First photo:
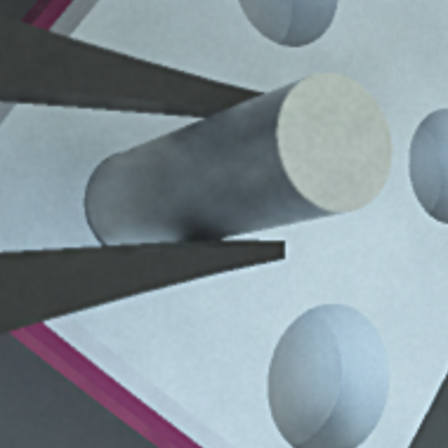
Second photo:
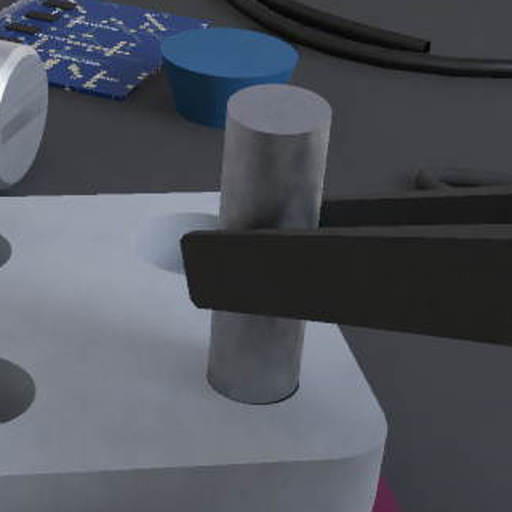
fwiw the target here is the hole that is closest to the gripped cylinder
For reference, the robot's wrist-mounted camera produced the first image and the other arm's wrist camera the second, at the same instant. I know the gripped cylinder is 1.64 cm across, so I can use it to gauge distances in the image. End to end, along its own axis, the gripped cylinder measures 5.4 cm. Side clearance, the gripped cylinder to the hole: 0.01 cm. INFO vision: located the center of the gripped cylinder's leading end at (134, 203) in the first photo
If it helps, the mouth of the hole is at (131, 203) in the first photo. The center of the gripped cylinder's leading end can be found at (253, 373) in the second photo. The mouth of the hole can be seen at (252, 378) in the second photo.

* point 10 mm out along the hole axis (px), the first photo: (162, 201)
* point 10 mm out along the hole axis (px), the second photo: (258, 331)
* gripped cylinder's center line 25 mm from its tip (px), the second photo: (264, 258)
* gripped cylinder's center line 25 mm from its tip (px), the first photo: (213, 179)
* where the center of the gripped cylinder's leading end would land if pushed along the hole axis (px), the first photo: (131, 203)
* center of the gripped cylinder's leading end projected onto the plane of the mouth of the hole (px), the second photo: (252, 378)
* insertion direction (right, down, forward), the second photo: [-0.04, 0.86, 0.50]

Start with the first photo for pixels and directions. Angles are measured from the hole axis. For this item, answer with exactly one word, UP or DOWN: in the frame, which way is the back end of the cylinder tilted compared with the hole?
UP

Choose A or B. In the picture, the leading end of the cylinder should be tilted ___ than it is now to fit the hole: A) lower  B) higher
B

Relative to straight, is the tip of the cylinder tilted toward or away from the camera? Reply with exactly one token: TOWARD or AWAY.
AWAY

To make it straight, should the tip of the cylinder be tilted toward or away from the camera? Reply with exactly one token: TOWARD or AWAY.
TOWARD
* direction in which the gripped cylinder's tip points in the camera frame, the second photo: [-0.01, 0.81, 0.58]
